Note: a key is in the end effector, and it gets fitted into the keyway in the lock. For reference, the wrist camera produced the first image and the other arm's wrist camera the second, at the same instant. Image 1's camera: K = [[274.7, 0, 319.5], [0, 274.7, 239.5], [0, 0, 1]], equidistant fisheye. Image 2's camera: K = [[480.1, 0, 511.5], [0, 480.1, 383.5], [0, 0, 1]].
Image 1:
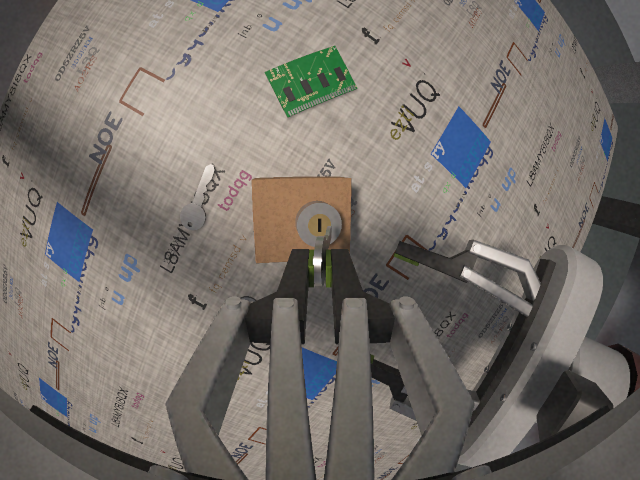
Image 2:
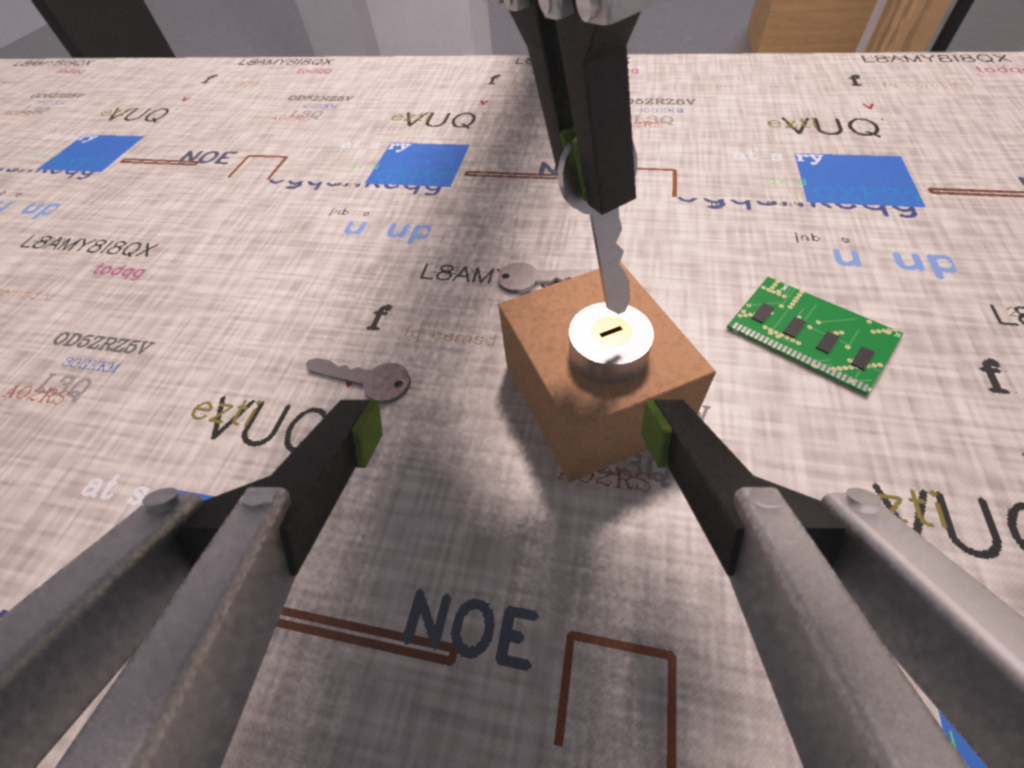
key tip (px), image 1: [330, 229]
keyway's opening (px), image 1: [319, 225]
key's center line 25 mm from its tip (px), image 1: [325, 246]
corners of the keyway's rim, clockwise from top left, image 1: [317, 218], [321, 218], [321, 232], [317, 232]
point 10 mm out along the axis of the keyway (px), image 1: [322, 229]
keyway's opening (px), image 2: [611, 331]
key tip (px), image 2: [620, 312]
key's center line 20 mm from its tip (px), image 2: [610, 250]
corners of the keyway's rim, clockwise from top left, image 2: [598, 333], [620, 325], [623, 329], [601, 338]
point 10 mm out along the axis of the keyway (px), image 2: [613, 309]
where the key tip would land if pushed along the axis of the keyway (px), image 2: [616, 339]
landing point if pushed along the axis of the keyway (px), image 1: [325, 225]

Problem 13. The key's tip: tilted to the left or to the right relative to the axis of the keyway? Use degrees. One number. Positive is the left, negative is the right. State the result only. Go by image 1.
-17.4

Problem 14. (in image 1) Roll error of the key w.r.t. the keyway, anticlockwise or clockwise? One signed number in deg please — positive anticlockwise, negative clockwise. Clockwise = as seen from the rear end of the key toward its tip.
0.7

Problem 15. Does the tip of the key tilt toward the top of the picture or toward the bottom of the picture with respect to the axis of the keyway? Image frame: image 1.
up

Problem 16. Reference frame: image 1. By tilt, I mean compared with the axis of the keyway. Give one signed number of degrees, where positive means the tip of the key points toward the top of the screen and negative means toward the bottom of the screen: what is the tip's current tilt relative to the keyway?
5.2

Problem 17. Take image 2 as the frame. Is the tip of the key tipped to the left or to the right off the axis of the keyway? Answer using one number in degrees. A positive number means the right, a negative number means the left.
14.3

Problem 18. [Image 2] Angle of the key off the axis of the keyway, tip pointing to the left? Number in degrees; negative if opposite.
-14.3
